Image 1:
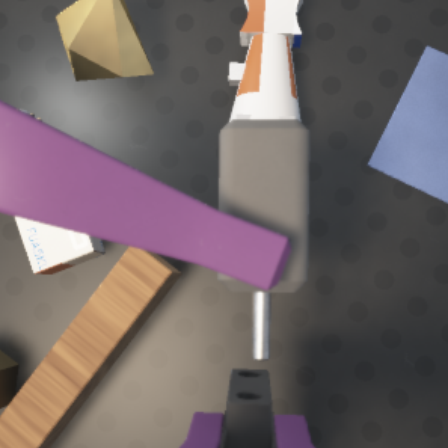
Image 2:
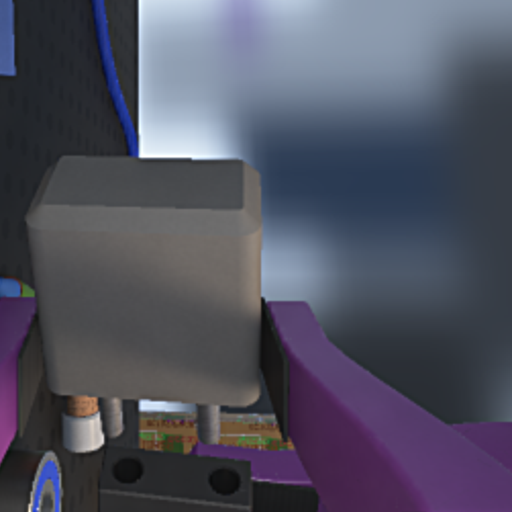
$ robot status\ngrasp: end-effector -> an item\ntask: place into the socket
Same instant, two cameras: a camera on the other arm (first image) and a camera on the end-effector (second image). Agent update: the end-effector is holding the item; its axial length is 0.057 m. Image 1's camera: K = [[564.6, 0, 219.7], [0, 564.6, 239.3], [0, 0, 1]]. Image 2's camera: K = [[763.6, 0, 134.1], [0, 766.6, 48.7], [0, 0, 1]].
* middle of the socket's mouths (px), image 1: (249, 384)
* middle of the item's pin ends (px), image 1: (260, 352)
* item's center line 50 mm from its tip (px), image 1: (263, 161)
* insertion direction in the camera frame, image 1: [-0.01, 1.00, 0.03]
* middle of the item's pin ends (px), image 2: (160, 433)
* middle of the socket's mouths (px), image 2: (175, 474)
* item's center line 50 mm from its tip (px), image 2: (147, 218)
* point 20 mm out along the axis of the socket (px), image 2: (177, 397)
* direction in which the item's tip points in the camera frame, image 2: [0.06, 0.93, 0.38]
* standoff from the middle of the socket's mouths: 7 mm
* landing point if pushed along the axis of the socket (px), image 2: (159, 460)
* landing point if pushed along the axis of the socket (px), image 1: (259, 380)

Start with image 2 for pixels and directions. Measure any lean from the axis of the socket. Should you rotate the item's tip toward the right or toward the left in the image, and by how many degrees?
Toward the left, 3°

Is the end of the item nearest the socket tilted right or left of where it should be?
right

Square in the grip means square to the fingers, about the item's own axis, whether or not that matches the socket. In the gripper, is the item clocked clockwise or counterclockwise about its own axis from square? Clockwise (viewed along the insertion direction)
clockwise

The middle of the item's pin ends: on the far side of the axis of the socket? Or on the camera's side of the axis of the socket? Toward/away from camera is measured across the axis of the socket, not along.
far side

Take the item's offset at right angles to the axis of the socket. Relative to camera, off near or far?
Far

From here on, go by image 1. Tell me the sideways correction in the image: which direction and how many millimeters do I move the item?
Left, 3 mm

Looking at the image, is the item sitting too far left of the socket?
No
